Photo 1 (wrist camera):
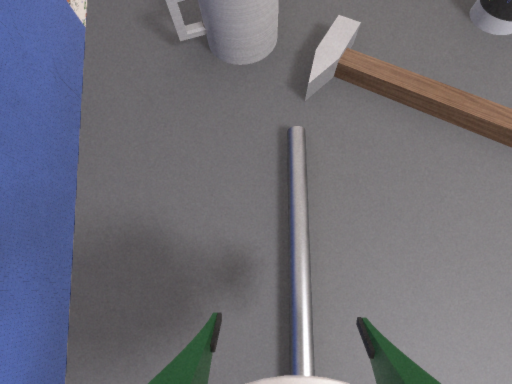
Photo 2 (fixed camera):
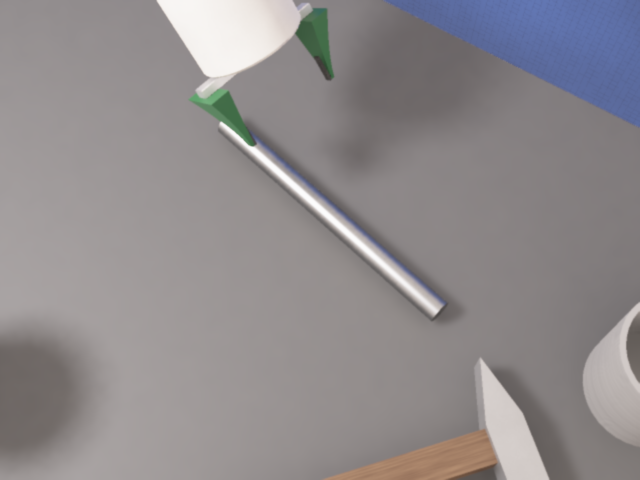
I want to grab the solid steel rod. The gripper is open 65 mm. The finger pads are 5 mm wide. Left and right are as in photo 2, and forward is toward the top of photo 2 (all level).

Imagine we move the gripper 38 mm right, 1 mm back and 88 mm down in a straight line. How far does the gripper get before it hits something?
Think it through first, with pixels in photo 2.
Path of the gripper's tip: (292, 111) to (348, 178)
Height above the table: 72 mm to -16 mm
After 60 mm, a finger hits the solid steel rod at (294, 185).
Answer: About 60 mm
